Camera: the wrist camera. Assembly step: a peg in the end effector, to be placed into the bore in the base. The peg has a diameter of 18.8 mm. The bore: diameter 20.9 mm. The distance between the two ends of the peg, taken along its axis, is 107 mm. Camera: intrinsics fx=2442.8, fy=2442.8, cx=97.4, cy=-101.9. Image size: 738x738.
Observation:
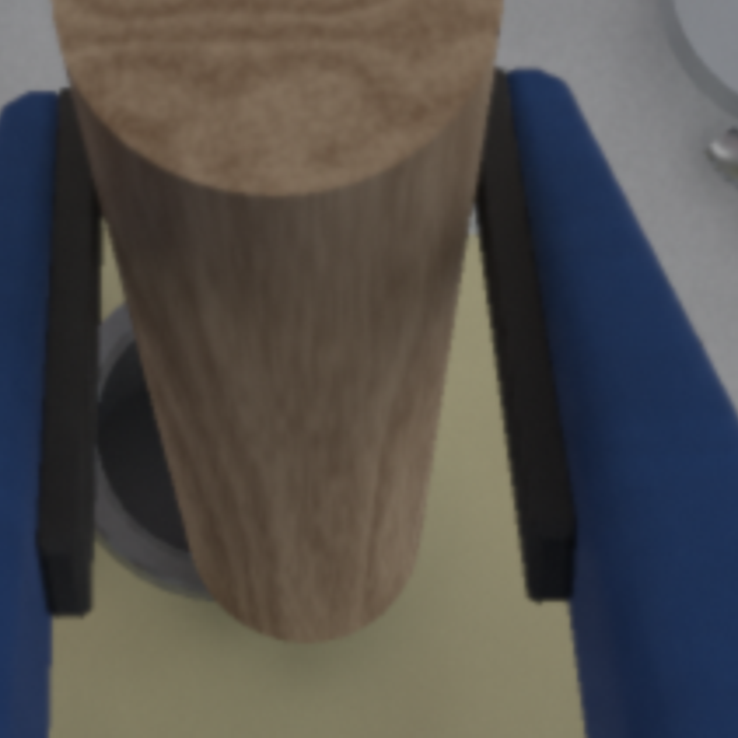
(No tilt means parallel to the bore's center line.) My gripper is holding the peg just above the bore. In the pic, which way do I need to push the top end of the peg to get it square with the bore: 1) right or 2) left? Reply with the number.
1
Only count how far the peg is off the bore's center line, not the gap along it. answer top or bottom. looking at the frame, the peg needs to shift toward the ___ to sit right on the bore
top
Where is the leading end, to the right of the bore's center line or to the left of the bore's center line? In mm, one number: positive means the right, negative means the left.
+6.2
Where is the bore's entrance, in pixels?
(222, 427)
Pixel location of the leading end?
(303, 523)
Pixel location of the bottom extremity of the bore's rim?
(225, 556)
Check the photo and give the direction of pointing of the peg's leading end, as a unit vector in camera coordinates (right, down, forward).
[0.09, 0.44, 0.89]
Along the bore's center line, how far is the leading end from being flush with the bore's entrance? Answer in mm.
Unclear when looking along the axis: about 0 to 8 mm. A look from the side would settle it.
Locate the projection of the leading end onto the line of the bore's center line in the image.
(224, 423)
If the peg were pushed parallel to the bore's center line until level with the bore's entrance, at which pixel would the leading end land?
(301, 526)
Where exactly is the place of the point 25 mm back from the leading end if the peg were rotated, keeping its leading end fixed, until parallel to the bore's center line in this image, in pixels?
(350, 451)
